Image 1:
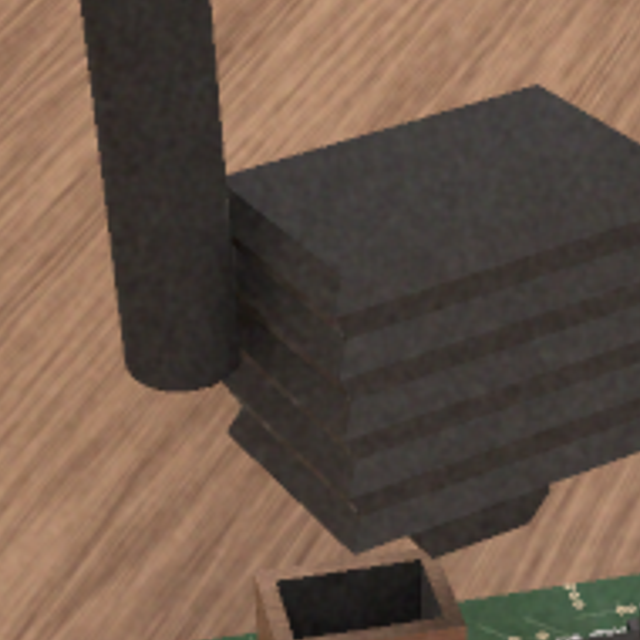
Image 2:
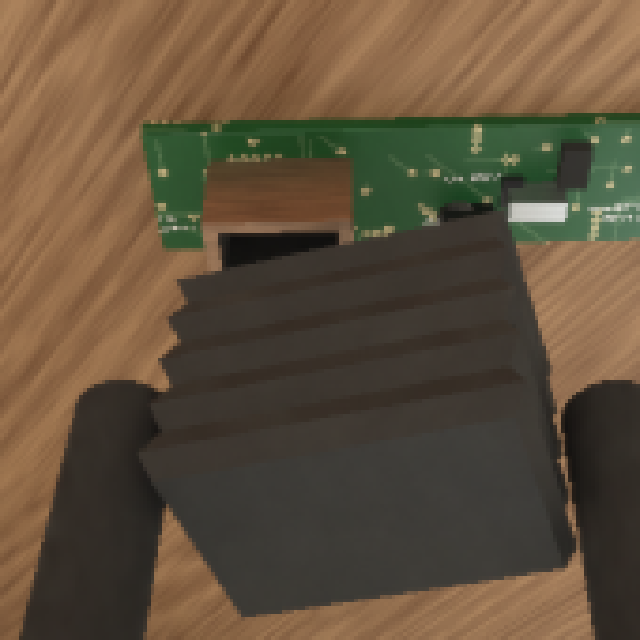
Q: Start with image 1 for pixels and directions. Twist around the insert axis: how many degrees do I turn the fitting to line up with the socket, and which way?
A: 16°, clockwise

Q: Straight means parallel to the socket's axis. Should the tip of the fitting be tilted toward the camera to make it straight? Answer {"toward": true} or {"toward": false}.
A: {"toward": false}

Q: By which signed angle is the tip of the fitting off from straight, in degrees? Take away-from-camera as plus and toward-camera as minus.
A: -5°

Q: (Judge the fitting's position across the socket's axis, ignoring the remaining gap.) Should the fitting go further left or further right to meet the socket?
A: left

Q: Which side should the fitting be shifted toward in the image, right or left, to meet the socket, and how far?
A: Left, 12.7 mm

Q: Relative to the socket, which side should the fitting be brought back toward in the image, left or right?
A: Left

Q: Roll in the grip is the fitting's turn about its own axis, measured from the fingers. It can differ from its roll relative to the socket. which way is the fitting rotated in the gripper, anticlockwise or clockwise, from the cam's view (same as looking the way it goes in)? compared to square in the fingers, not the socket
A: anticlockwise

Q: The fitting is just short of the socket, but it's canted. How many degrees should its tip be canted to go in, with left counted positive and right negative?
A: +3°

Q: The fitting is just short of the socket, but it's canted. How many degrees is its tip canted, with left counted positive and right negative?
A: -3°

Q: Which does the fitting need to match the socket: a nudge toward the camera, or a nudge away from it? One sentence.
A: It needs a nudge toward the camera.
